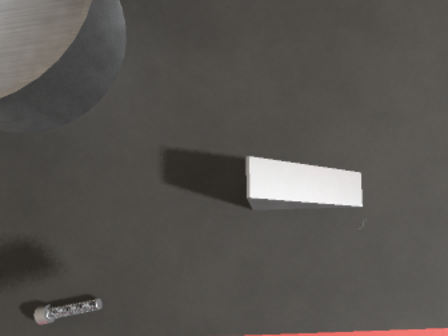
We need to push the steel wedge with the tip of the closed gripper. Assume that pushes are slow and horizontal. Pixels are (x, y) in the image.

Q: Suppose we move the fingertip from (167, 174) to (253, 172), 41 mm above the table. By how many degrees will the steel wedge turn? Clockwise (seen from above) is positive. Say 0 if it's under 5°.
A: 0
